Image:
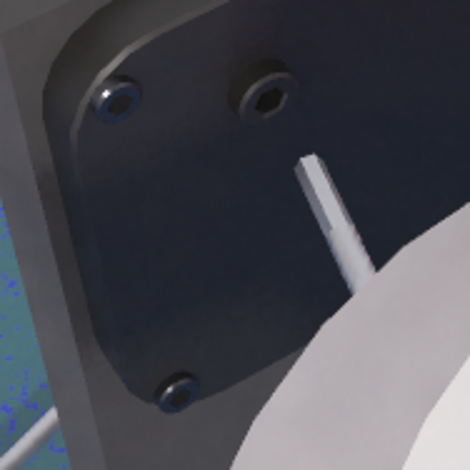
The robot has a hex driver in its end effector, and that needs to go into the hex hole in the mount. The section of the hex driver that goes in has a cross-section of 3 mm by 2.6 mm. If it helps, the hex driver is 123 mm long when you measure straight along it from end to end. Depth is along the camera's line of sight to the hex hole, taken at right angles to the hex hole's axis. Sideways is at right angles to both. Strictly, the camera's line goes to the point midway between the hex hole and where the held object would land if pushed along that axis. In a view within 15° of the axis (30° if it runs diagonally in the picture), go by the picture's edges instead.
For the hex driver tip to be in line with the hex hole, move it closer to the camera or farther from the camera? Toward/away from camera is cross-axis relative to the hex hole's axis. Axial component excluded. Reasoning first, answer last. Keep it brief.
Tip at [307, 163], hex hole at [270, 102]
Gap along the axis ≈ 11.3 mm
Pushed straight in, it lands at [252, 96]
Its miss has a component of 16.6 px closer to the camera
Scale that way ≈ 6.08 px/mm
Offset = 16.6 / 6.08 = 2.7 mm
Answer: farther
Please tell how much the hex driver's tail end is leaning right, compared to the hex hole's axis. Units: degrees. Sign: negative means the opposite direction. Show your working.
Tip at [307, 163]
10 mm back along its center line: [341, 234]
If it were straight, that would be at [360, 226]
The difference has a component of 19.7 px left
At about 10.34 px/mm, that's 19.7 / 10.34 = 1.9 mm
Its tail end leans asin(1.9 / 10) = 11° that way, so its tip points right
Answer: -11
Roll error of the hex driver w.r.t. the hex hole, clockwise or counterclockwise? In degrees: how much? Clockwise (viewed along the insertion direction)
Hard to tell from this view: probably between 12° clockwise and 21° counterclockwise. I'd look again from closer, or from another side.
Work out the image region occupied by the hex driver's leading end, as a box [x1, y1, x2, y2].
[294, 153, 321, 174]
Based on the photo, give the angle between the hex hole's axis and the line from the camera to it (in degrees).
51°
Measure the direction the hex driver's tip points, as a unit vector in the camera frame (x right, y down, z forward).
[-0.36, -0.60, 0.72]
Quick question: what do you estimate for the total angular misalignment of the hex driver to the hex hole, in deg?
12°
